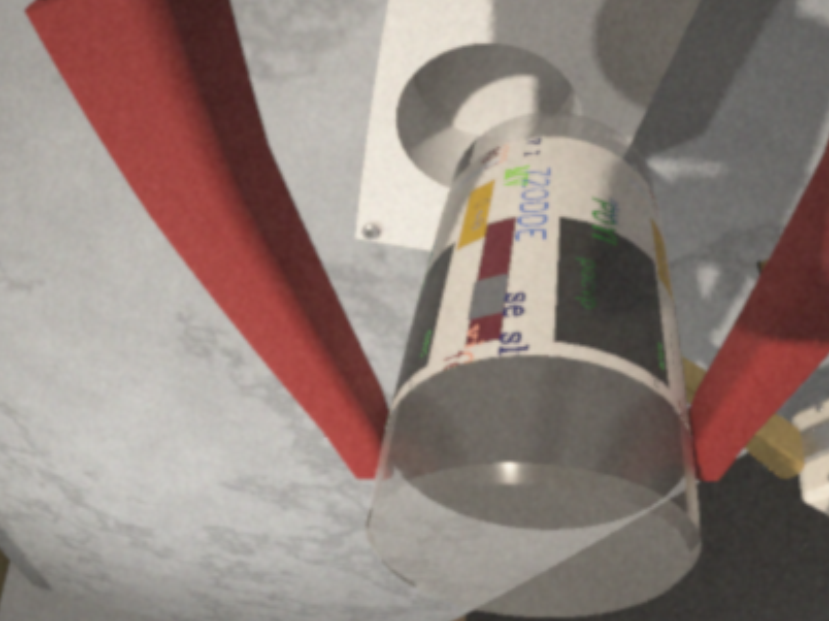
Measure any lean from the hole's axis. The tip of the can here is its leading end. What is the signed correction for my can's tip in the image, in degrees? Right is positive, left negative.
-3.6°

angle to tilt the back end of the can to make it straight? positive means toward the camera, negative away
-5.4°

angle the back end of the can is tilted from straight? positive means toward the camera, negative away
+5.4°

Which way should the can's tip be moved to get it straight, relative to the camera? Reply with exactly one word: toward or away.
toward

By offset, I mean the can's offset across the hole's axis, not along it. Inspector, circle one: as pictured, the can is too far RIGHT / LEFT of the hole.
Right

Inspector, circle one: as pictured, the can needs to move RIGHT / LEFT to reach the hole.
Left

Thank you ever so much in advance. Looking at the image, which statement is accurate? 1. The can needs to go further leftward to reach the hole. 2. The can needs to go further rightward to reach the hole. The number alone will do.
1

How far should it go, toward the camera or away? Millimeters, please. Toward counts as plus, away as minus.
+2 mm

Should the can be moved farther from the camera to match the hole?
No

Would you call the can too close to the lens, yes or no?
No
